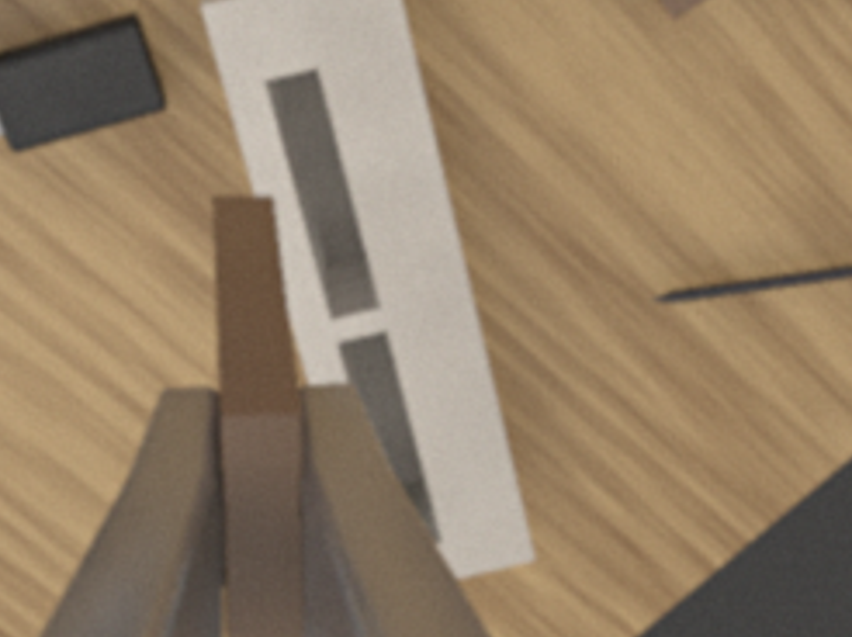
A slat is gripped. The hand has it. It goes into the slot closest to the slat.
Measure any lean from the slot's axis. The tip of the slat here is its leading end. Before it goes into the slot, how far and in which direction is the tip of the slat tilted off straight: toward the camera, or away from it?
2° toward the camera

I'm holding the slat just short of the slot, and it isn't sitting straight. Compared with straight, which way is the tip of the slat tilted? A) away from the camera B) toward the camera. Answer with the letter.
B

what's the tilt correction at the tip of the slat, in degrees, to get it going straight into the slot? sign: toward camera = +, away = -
-2°

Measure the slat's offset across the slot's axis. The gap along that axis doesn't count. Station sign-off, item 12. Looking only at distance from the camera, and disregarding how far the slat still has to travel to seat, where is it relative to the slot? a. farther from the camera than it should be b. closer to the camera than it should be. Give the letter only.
a

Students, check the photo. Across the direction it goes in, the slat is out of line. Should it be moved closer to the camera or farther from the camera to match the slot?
Closer

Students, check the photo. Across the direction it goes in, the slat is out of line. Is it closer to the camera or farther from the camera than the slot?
Farther

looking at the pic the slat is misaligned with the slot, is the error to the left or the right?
to the left

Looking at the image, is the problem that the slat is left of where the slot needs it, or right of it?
It's left of it.

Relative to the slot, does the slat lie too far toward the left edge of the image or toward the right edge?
It lies too far toward the left edge.

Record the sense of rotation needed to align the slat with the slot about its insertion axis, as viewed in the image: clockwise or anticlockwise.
anticlockwise

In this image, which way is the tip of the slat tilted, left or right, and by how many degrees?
Left, 2 degrees
